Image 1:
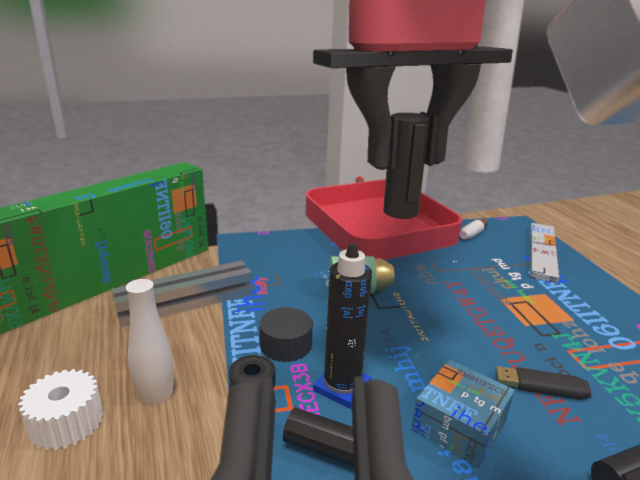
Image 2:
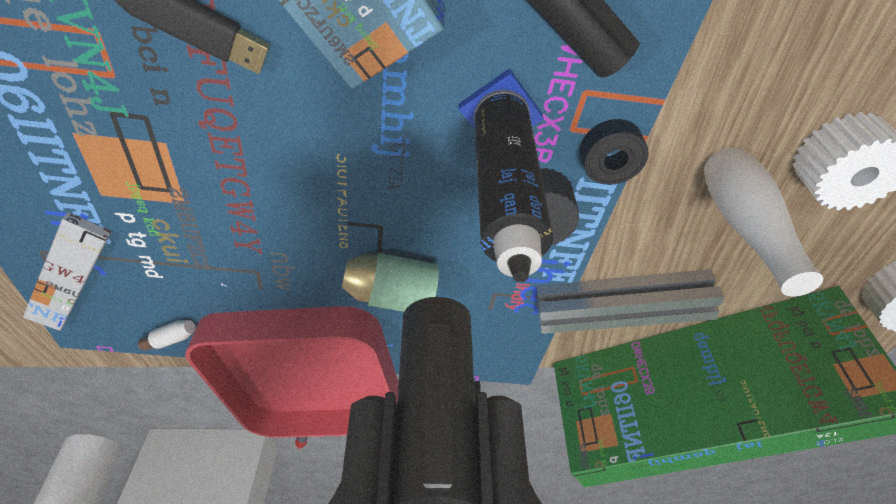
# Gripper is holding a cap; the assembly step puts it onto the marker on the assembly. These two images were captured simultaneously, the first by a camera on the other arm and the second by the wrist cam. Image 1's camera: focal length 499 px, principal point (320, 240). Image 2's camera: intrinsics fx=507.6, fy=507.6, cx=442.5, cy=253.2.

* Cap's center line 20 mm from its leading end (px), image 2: (436, 385)
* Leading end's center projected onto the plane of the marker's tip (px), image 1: (397, 241)
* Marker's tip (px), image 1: (352, 245)
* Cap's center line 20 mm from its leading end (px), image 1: (404, 174)
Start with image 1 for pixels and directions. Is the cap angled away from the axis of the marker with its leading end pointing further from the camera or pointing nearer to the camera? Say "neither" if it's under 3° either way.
neither
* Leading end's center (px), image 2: (436, 317)
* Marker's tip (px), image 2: (521, 277)
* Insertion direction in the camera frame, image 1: [-0.04, 0.89, 0.45]
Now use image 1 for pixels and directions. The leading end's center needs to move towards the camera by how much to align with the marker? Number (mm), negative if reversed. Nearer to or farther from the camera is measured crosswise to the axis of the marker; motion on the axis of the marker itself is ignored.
+8.7
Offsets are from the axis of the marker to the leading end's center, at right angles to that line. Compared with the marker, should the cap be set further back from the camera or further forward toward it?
Further forward
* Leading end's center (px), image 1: (400, 211)
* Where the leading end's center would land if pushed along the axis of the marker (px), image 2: (438, 269)
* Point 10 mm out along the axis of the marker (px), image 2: (524, 303)
